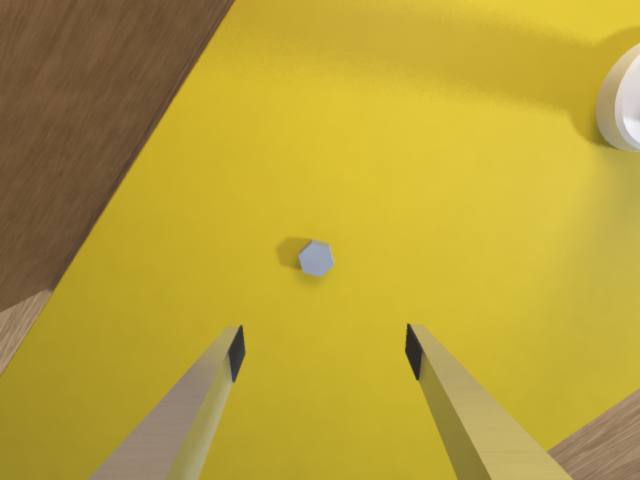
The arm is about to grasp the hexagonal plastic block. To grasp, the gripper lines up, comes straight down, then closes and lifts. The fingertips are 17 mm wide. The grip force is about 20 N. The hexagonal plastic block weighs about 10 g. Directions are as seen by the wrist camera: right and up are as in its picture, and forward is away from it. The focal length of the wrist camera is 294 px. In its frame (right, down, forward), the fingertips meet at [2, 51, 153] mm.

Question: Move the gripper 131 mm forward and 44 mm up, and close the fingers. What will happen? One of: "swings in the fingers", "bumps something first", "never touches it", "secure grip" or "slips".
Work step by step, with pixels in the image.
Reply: Open fingertips: [279, 248] and [366, 246]
Their height above the table: 7 mm
Way in: clear.
The fingers overlap it by 7 mm from their tips.
Width at the pads: 31 mm
Once gripped, the pads press on it about 5° from head-on.
Weight: about 10 g
Center of mass: [316, 257], 9 mm horizontally from the middle of where it's gripped
The pads can hold that.
Answer: secure grip

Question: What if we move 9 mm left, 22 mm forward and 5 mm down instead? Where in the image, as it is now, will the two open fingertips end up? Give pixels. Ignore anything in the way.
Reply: [239, 335] and [380, 333]

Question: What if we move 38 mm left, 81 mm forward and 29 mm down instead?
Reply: [222, 341] and [328, 340]

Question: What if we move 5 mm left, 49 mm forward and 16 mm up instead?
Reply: [254, 292] and [377, 291]

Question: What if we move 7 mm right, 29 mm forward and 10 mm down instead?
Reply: [268, 340] and [404, 338]

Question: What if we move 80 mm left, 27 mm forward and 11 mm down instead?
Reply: [124, 342] and [261, 340]

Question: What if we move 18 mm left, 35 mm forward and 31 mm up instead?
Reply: [229, 273] and [361, 271]

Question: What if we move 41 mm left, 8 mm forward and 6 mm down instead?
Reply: [173, 345] and [326, 344]

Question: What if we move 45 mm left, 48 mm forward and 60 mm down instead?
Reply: [197, 403] and [319, 402]
